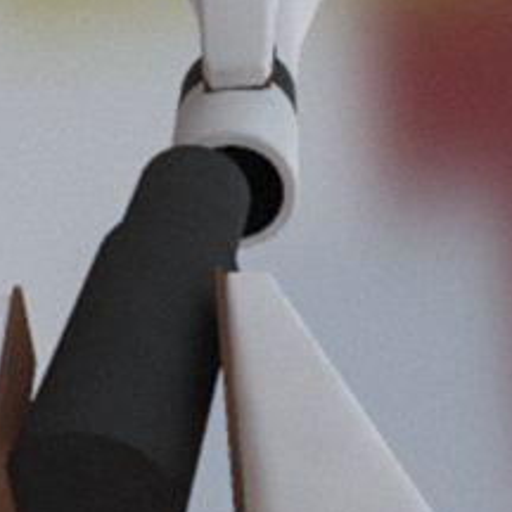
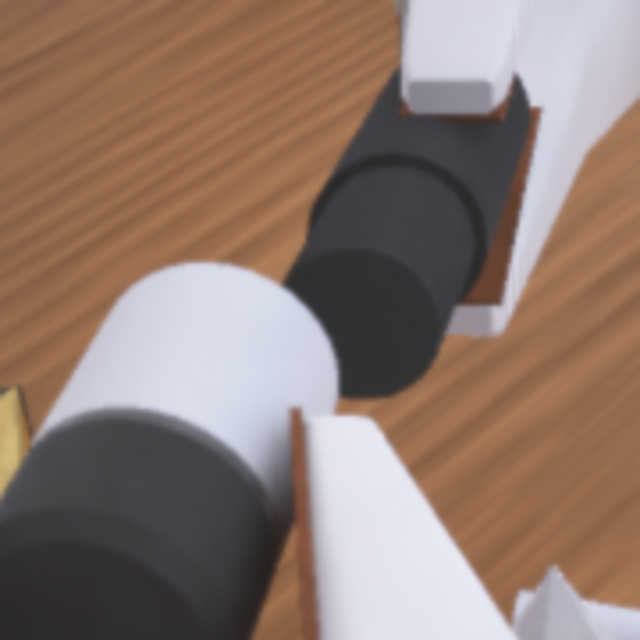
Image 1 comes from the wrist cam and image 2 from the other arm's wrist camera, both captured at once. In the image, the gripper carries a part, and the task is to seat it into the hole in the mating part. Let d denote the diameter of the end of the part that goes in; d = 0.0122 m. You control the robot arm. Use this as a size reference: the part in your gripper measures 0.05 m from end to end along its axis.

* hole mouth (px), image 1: (231, 193)
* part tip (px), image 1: (193, 194)
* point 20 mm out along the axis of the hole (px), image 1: (225, 281)
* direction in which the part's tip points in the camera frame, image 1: [0.21, -0.59, 0.78]
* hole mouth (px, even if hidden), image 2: (218, 370)
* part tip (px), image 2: (356, 325)
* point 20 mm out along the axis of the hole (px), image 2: (282, 236)
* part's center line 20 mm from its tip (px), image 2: (401, 228)
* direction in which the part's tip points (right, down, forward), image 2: [-0.28, 0.48, -0.83]
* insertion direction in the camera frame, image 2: [-0.27, 0.57, -0.78]
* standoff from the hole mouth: 13 mm
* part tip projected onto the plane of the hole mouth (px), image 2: (322, 418)
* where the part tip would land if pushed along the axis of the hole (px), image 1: (199, 143)
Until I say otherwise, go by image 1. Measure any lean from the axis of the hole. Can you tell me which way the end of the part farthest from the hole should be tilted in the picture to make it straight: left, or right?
Right
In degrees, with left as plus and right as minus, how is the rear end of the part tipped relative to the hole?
+6°
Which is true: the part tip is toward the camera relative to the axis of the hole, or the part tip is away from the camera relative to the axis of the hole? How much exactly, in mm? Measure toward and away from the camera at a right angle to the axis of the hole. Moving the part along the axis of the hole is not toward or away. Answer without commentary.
6 mm toward
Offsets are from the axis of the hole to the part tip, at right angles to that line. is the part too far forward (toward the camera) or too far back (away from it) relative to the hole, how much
too far forward, 6 mm
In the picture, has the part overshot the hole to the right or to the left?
It has overshot to the left.
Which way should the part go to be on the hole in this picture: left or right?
right
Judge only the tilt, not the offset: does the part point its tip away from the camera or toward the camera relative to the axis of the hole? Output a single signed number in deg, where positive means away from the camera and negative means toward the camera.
-1
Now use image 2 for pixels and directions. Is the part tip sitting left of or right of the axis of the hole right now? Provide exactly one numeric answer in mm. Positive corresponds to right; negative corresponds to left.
+7
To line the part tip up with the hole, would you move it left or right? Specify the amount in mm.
7 mm left
